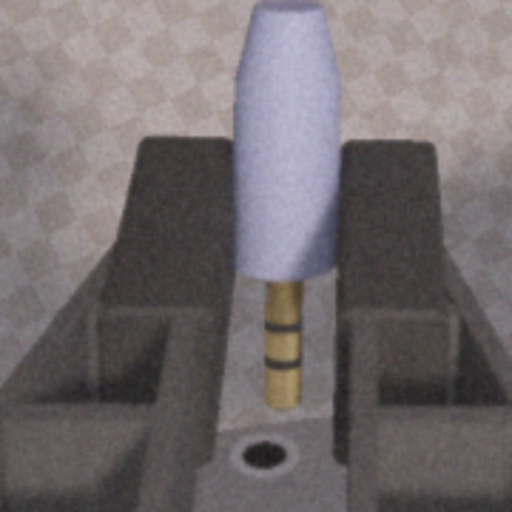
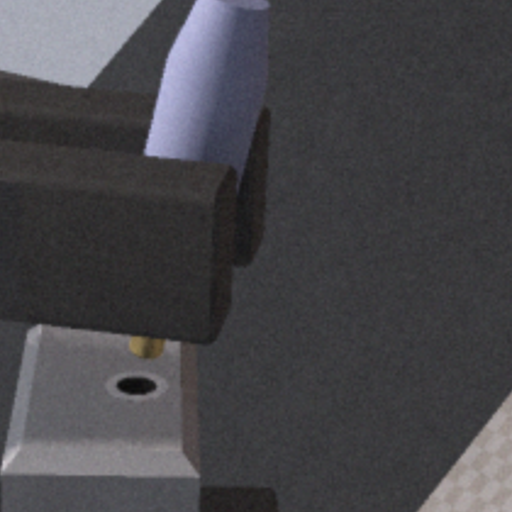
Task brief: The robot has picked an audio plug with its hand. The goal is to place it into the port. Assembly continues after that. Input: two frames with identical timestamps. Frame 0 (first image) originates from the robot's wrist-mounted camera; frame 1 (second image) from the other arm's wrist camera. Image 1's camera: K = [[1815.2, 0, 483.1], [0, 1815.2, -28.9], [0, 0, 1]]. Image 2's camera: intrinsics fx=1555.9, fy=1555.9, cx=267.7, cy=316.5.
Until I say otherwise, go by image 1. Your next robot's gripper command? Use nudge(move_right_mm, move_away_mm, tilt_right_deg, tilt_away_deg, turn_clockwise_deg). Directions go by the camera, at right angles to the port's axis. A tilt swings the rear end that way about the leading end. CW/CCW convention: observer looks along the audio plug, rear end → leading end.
nudge(-1.6, -1.1, 0, -12, 0)
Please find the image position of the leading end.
(282, 406)
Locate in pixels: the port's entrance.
(264, 455)
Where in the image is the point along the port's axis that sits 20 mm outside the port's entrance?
(266, 270)
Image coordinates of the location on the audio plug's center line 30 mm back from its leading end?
(287, 91)
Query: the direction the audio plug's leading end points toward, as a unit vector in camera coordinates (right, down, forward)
[-0.03, 0.98, 0.19]
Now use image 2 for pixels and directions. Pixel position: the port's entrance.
(136, 386)
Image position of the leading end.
(144, 353)
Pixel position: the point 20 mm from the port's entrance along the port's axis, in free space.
(140, 205)
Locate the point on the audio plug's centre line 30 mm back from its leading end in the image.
(215, 77)
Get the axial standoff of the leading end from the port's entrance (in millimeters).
4.7 mm
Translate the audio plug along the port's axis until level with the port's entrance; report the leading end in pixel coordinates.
(143, 394)
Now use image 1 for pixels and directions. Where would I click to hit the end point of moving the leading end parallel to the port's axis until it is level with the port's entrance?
(282, 447)
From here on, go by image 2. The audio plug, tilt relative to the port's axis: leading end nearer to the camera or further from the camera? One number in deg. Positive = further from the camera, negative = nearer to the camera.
2
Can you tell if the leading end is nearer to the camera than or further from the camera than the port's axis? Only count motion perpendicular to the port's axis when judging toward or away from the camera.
Nearer
